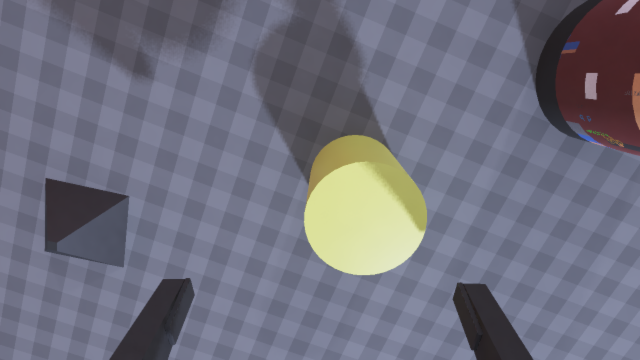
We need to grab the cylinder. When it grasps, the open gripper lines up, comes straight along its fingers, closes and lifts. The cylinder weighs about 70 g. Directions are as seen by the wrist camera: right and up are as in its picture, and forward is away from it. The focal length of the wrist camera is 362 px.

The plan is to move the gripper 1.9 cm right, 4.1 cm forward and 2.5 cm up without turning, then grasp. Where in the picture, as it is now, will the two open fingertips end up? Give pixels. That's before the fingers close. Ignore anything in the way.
(268, 202) and (462, 204)

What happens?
It's held firmly, and lifts cleanly.
